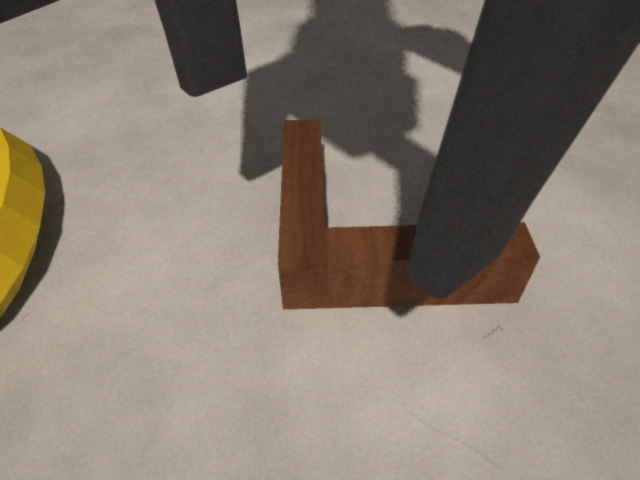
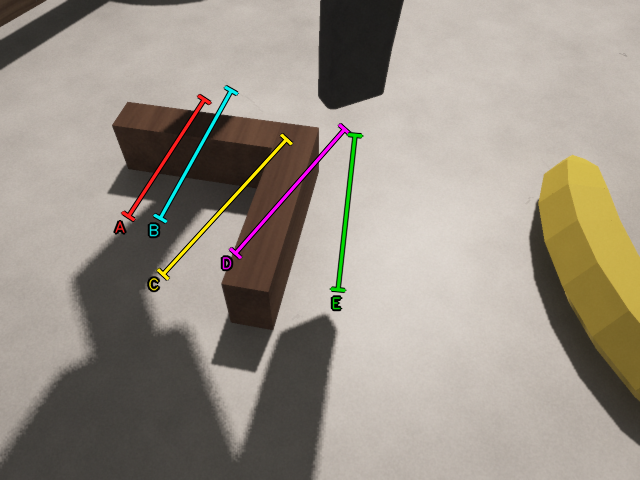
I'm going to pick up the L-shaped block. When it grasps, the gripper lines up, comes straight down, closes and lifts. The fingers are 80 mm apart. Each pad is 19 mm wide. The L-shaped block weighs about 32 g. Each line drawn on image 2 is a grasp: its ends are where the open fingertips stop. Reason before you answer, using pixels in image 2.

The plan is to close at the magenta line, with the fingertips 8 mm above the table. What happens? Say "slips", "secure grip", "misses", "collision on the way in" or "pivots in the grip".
Open fingertips: [235, 253] and [344, 129]
Way in: a finger hits the L-shaped block at [236, 251].
Answer: collision on the way in
